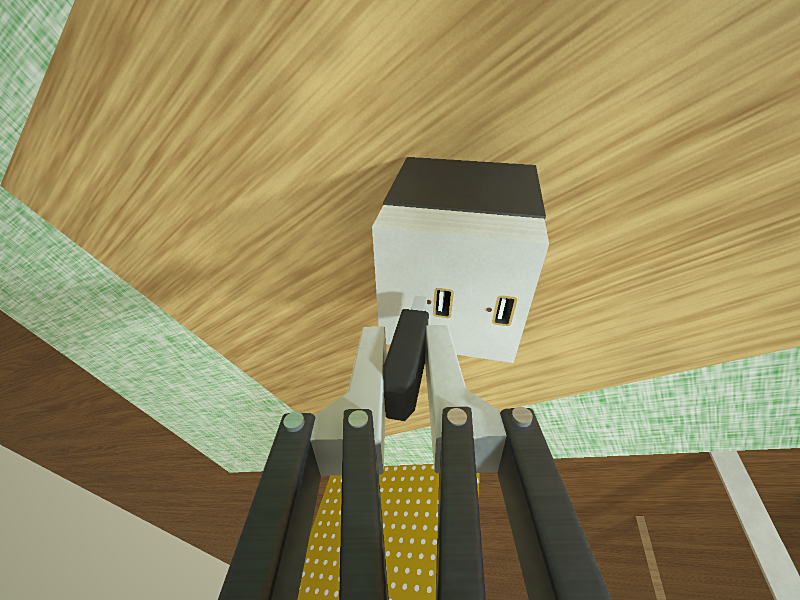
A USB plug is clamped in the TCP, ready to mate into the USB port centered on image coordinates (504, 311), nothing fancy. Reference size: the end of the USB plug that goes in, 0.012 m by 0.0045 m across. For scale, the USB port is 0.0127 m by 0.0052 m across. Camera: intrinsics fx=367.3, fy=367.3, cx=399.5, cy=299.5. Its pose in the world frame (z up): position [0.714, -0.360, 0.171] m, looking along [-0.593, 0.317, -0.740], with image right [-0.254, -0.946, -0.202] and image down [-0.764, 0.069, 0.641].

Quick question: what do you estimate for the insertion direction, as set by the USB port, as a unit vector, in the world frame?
[0.00, 0.00, -1.00]
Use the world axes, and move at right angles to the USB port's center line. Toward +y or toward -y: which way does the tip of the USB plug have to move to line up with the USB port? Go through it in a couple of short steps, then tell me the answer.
Move to the right ≈ 30.1 mm, along [-0.23, -0.97, 0.00]
Move further from the camera ≈ 1.2 mm, along [-0.97, 0.23, 0.00]
y: 30.1 × -0.97 + 1.2 × 0.23 = -28.9 mm
Final answer: -y
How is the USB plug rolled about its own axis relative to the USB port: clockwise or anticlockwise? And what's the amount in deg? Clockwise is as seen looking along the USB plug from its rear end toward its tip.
Anticlockwise, 2 deg
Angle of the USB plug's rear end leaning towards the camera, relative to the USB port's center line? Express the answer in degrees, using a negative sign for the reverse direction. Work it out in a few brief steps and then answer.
If it were straight, the USB plug would be seen about 43° from end-on
It's seen about 39° from end-on
Its rear end leans 43 - 39 = 4° nearer to the camera, so its tip points further from the camera
Final answer: 4
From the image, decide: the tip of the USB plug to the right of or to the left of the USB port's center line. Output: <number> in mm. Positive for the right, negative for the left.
-30.1
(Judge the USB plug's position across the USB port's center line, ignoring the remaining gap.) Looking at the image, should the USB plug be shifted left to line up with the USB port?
No
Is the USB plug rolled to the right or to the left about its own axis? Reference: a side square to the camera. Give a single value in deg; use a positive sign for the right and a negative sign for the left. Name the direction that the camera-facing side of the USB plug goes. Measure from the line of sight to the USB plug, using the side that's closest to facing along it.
-11
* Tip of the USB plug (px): (420, 308)
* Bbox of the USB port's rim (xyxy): [494, 297, 514, 324]
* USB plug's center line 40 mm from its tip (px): (398, 394)
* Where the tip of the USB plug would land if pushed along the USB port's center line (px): (423, 299)
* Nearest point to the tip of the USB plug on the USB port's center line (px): (504, 321)
